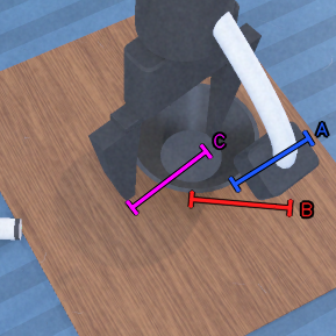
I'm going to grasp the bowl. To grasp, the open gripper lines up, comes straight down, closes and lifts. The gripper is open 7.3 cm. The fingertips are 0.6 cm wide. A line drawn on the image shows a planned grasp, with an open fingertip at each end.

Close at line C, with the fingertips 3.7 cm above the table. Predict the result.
The fingers miss it, and close on air.
